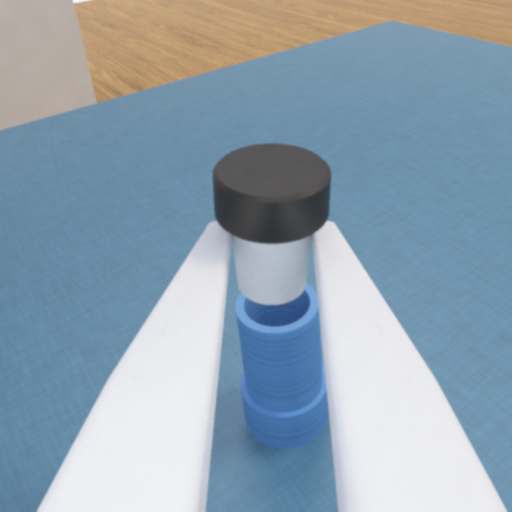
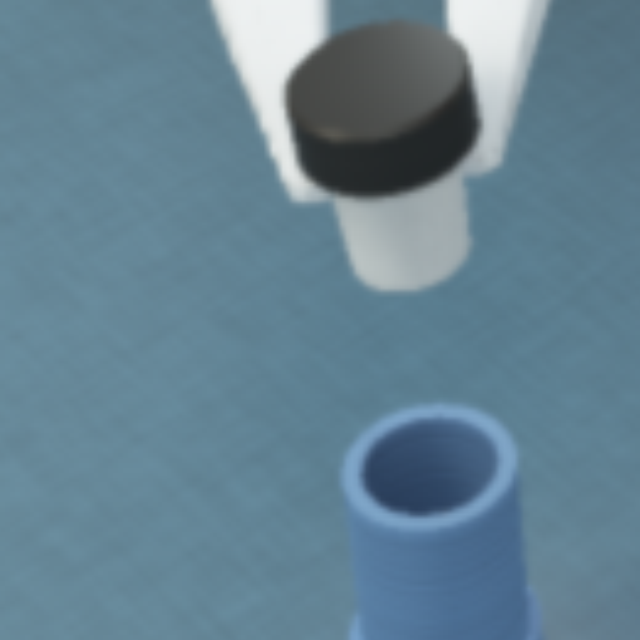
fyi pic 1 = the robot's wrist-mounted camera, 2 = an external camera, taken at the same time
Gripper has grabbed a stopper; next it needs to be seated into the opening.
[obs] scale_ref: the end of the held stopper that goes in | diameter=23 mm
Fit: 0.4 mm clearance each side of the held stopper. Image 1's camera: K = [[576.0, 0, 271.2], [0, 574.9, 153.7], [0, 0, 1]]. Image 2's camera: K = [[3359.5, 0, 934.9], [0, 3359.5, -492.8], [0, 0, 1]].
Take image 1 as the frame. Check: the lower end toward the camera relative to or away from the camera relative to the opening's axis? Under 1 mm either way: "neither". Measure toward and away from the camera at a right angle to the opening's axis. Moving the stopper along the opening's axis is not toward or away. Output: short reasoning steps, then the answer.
Image 1: lower end at [271, 281], opening at [277, 302]
Image 2: lower end at [411, 251], opening at [429, 465]
Let g be the gap along the axis, d the offset away from image 1's camera, and s the offset to the right in image 1
s ≈ -1.0 mm
In image 1 it looks 6.3 mm out along the axis: 0.75 g + 0.66 d = 6.3
In image 2 it looks 36.5 mm out along the axis: 0.73 g - 0.69 d - 0.02 s = 36.5
Solving: g = 28.4 mm, d = -22.8 mm
Answer: toward

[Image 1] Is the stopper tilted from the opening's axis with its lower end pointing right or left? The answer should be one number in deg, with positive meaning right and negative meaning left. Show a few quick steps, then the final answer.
Lower end at [271, 281]
30 mm back along its center line: [271, 196]
If it were straight, that would be at [263, 196]
The difference has a component of 7.9 px right
At about 3.61 px/mm, that's 7.9 / 3.61 = 2.2 mm
Its top leans asin(2.2 / 30) = 4° that way, so its lower end points left
Answer: -4
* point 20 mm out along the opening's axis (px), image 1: [272, 257]
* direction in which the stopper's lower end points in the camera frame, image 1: [0.00, 0.89, 0.46]
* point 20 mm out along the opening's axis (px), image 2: [421, 378]
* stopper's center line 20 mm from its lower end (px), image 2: [393, 162]
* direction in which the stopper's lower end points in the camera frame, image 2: [0.08, 0.87, 0.48]
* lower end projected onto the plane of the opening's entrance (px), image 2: [423, 375]
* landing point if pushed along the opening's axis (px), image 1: [278, 351]

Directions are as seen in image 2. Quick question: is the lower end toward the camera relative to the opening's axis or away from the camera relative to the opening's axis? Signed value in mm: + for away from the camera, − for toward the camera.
22.9

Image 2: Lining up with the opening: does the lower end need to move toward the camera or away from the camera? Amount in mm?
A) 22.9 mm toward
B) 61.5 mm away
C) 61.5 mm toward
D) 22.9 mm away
A
